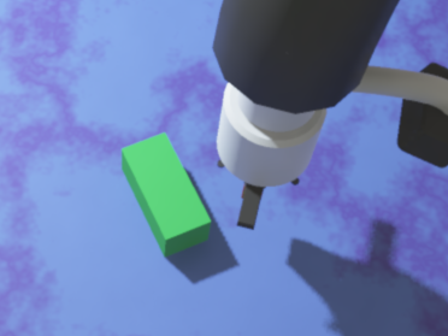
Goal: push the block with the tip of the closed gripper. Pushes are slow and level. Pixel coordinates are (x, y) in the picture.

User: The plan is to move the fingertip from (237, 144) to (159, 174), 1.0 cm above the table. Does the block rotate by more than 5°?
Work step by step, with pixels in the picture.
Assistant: In the picture, it goes mostly left.
The center of mass is at (164, 194).
The push's line passes above the center of mass.
Pushing left, above the center of mass, turns it counterclockwise.
Answer: Yes.
